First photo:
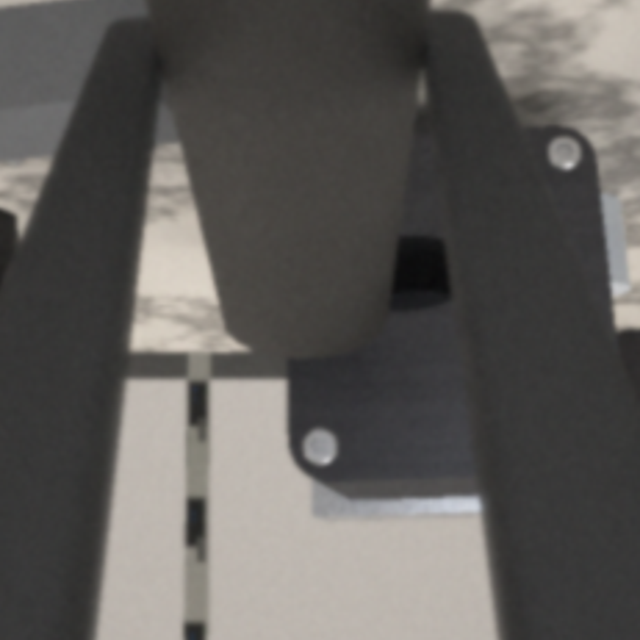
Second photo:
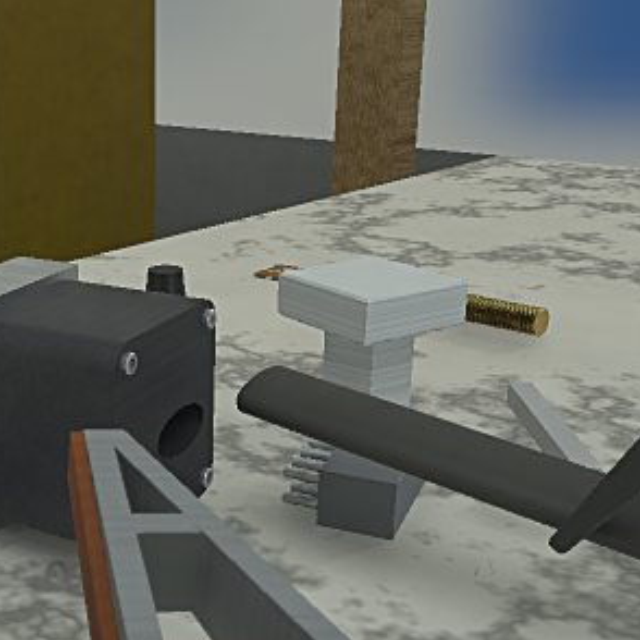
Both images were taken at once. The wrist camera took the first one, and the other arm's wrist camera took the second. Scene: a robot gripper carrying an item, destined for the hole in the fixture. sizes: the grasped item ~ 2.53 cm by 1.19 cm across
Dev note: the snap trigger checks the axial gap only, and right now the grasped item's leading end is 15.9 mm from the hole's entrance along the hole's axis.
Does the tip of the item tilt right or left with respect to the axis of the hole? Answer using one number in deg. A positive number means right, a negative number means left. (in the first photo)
-7
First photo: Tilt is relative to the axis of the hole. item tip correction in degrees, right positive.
7
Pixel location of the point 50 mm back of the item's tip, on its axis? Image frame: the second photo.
[440, 451]
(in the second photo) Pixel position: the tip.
[259, 388]
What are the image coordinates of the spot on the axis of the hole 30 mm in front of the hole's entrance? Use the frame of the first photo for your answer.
[384, 226]
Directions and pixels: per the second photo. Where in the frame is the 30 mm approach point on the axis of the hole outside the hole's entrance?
[287, 453]
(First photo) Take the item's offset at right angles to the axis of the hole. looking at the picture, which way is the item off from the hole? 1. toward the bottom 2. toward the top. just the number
1
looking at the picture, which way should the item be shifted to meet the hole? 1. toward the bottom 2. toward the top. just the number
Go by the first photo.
2
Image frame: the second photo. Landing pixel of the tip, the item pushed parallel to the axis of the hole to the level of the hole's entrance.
[205, 377]
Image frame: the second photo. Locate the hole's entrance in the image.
[181, 430]
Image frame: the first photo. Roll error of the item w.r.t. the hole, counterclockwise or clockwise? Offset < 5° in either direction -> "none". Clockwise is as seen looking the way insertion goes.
none
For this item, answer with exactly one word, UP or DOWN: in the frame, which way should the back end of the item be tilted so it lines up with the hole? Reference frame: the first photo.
DOWN
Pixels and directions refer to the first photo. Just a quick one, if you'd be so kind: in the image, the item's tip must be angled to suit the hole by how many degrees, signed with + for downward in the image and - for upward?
-6°
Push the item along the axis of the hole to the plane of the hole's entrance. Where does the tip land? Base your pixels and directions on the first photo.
[319, 340]
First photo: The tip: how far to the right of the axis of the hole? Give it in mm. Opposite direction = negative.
-13.8
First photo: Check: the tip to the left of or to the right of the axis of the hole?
left
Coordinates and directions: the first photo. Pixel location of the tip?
[305, 322]
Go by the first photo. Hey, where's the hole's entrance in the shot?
[400, 272]
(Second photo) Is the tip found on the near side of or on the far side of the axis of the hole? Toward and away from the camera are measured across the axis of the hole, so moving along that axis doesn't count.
far side
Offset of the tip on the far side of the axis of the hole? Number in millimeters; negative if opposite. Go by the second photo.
8.7
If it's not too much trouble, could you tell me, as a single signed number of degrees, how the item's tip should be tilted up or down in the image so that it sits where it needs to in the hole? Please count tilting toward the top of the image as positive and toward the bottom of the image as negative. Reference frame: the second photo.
-8°
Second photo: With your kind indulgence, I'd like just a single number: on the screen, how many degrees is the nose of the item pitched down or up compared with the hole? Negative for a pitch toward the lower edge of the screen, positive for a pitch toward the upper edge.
+8°
